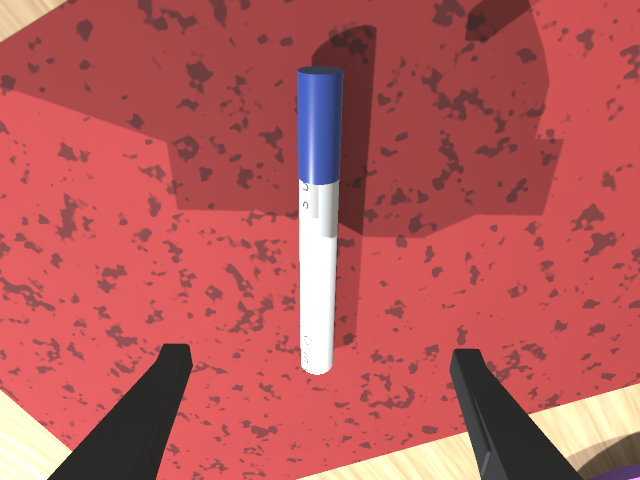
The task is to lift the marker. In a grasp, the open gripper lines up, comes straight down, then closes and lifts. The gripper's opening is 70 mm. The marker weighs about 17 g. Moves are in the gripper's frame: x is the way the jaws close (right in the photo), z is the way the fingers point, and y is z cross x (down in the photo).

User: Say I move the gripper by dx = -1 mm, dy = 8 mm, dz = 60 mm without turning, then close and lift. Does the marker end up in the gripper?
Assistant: No.

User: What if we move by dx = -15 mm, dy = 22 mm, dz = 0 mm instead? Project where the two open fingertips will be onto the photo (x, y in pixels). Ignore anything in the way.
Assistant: [151, 410] and [388, 414]

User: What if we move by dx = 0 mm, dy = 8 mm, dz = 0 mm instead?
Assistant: [195, 375] and [446, 380]

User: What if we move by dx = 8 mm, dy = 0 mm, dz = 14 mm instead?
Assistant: [230, 320] and [466, 324]

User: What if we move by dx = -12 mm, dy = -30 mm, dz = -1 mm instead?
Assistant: [123, 262] and [420, 267]

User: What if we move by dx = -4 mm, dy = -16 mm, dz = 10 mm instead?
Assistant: [179, 286] and [437, 291]

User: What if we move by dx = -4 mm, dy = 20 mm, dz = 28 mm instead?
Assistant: [208, 337] and [411, 341]

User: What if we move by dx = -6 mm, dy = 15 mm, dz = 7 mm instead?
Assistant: [185, 374] and [418, 378]
